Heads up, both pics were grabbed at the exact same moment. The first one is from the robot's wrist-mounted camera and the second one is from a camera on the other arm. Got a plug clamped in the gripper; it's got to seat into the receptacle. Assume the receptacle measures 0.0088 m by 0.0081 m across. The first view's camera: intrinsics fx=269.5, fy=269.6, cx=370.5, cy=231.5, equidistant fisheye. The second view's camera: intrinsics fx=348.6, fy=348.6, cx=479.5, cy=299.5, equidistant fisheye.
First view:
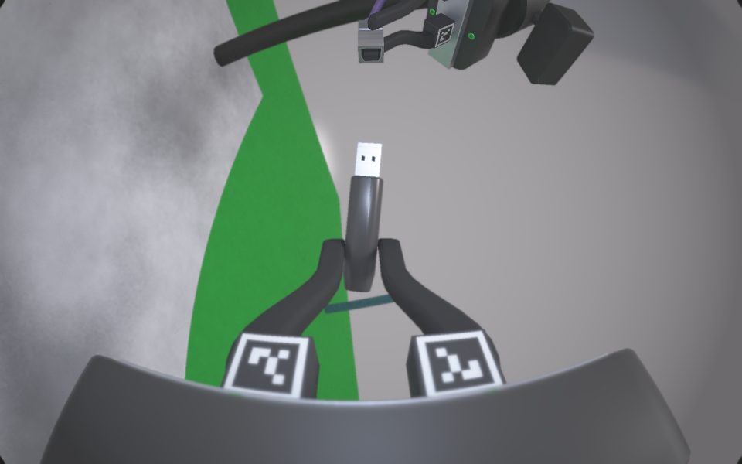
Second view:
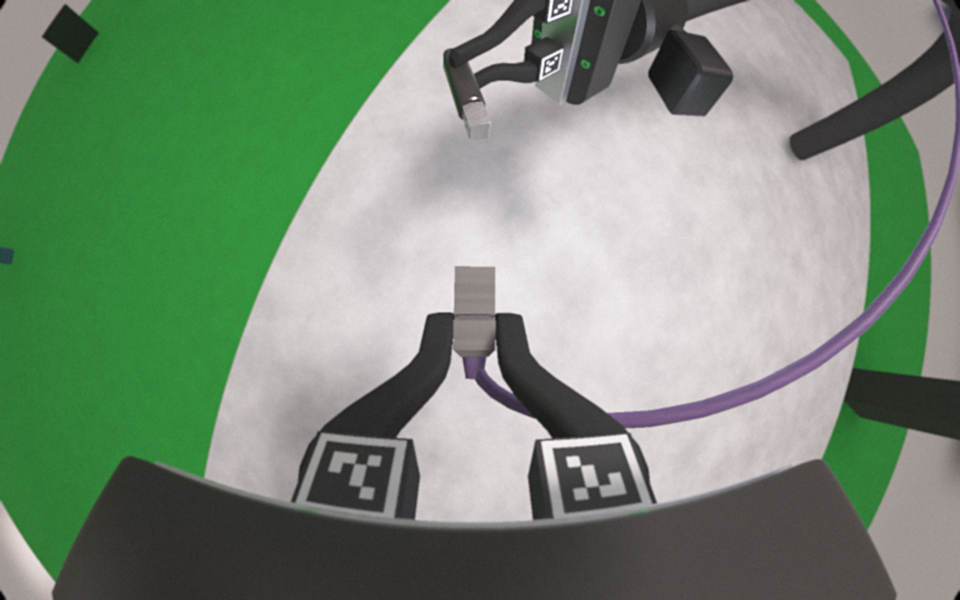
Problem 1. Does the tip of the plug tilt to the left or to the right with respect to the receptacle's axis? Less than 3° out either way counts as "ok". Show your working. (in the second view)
Tip at (479, 131)
30 mm back along its center line: (462, 82)
If it were straight, that would be at (480, 75)
The difference has a component of 18.0 px to the left
At about 2.56 px/mm, that's 18.0 / 2.56 = 7.0 mm
Its tail end leans asin(7.0 / 30) = 13° that way, so its tip points to the right
So: right

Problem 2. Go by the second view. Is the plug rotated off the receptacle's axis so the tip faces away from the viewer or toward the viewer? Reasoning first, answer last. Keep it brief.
Tip at (479, 131)
30 mm back along its center line: (462, 82)
If it were straight, that would be at (480, 75)
The difference has a component of 5.6 px away from the viewer
At about 1.77 px/mm, that's 5.6 / 1.77 = 3.2 mm
Its tail end leans asin(3.2 / 30) = 6° that way, so its tip points toward the viewer
So: toward
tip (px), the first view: (370, 145)
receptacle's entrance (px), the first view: (371, 54)
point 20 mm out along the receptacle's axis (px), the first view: (371, 85)
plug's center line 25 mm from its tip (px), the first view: (364, 215)
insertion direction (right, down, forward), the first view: [-0.01, -0.98, 0.20]
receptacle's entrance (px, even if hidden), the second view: (474, 272)
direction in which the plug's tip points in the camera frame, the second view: [0.23, 0.93, -0.29]
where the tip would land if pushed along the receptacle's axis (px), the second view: (479, 273)
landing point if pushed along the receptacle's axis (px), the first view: (369, 52)

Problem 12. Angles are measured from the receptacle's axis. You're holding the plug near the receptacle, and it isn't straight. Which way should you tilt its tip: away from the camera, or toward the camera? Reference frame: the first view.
away

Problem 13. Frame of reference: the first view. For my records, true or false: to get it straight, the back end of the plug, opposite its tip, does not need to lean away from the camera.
True
